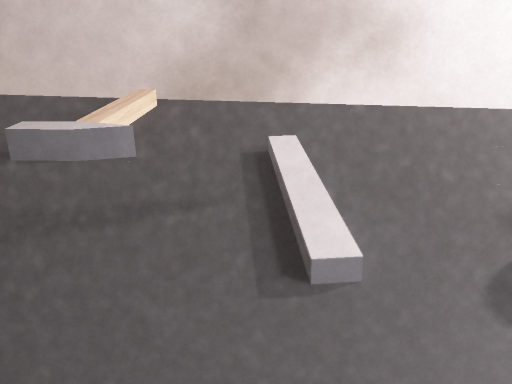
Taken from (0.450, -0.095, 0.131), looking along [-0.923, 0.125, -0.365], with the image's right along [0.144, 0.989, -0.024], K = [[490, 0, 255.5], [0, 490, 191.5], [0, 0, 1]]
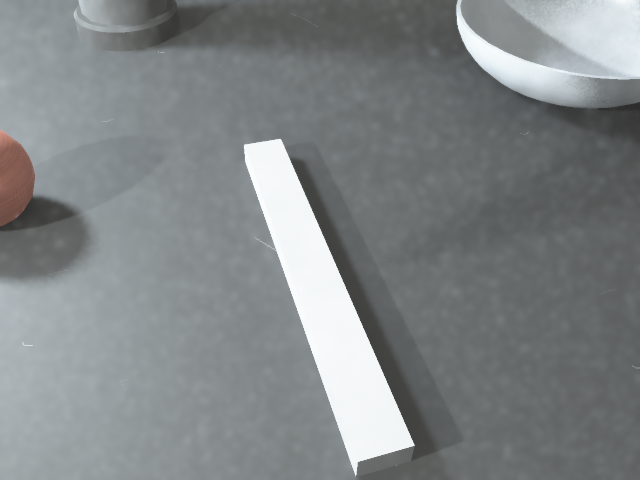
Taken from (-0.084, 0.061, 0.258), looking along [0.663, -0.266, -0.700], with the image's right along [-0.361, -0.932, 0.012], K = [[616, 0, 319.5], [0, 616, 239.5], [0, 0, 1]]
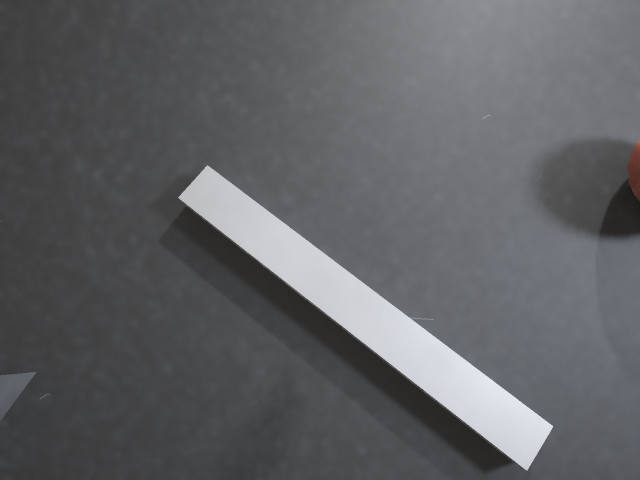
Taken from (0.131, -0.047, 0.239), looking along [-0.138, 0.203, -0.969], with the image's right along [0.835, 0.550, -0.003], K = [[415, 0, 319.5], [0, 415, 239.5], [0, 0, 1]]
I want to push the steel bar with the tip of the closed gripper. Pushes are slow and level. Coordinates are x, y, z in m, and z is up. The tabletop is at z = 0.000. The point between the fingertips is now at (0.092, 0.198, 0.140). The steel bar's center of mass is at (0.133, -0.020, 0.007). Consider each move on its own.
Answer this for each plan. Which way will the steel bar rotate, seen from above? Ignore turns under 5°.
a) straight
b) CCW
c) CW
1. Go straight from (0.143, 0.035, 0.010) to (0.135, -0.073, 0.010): c
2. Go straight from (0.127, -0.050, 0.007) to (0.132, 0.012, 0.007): c
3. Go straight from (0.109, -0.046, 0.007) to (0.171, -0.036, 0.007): a
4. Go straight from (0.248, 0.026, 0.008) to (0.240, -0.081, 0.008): c
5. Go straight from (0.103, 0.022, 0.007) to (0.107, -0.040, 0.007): b
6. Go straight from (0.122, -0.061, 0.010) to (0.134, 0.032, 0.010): c
